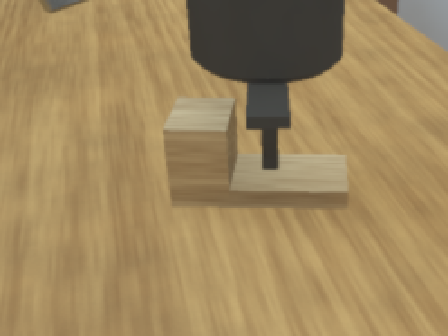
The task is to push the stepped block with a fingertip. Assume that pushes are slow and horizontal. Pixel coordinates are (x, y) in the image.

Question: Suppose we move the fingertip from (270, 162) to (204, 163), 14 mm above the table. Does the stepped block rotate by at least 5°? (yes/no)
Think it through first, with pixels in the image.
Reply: In the image, it goes mostly left.
The center of mass is at (231, 160).
The push's line passes through the center of mass.
Pushing left, through the center of mass, slides it with almost no turn.
Answer: no
